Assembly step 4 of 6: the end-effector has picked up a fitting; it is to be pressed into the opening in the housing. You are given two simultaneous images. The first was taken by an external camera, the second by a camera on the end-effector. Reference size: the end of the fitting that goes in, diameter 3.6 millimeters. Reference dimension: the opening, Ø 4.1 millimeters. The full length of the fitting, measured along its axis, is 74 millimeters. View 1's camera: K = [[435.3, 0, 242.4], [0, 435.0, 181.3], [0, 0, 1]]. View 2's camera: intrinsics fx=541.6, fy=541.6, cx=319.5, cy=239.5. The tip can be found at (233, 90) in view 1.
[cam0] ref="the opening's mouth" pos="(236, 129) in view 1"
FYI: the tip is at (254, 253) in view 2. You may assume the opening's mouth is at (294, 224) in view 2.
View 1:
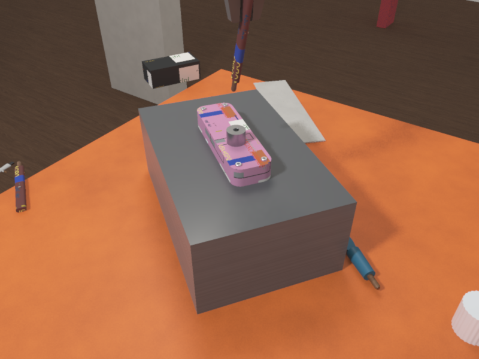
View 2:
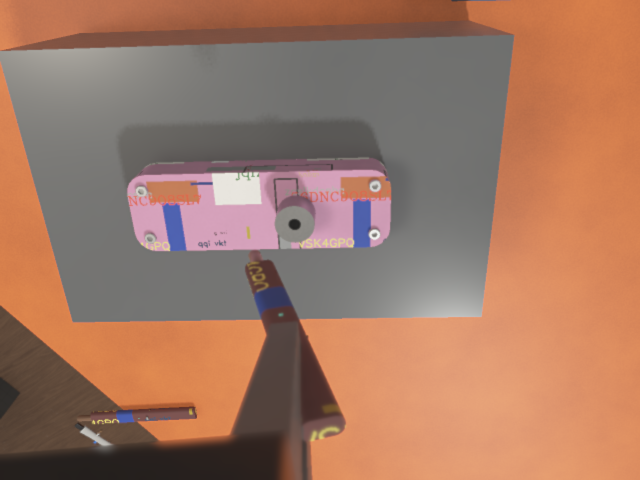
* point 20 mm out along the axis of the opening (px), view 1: (235, 103)
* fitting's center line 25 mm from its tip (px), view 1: (238, 60)
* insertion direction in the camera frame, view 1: [0.00, 0.79, 0.61]
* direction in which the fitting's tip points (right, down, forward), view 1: [-0.14, 0.60, 0.79]
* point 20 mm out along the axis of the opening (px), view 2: (290, 252)
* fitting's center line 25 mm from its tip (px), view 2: (269, 293)
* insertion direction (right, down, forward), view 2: [0.02, -0.44, 0.90]
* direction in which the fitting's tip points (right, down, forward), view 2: [-0.27, -0.38, 0.89]
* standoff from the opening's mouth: 24.4 mm
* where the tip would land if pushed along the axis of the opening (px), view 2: (263, 220)
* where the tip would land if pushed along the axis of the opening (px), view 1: (233, 122)
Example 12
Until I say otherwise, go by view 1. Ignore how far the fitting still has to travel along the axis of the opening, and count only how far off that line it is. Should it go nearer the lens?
Yes
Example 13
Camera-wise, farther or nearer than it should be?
Farther
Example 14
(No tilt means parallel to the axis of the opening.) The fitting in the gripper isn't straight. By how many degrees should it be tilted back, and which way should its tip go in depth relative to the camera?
15°, tip toward the camera
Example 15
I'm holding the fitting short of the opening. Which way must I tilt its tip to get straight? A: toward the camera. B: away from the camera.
A
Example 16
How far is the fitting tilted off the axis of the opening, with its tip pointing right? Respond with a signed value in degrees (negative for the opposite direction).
-8
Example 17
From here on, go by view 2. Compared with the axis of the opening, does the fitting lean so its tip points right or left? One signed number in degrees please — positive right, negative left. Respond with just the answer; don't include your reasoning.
-16
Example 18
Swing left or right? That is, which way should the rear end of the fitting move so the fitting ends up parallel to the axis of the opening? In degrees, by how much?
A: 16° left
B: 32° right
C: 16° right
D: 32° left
A
